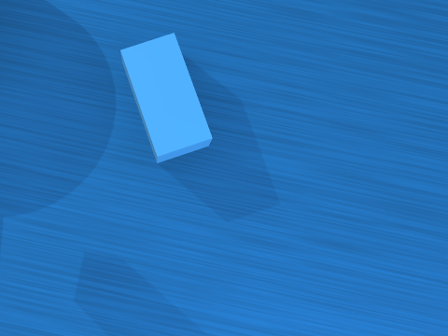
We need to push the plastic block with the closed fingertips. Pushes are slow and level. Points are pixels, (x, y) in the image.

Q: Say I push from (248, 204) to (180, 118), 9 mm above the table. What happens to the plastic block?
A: It slides along with almost no turn.

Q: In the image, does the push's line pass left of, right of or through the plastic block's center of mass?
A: Through it

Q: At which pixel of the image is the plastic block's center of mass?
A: (165, 99)

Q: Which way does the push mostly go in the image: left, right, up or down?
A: up
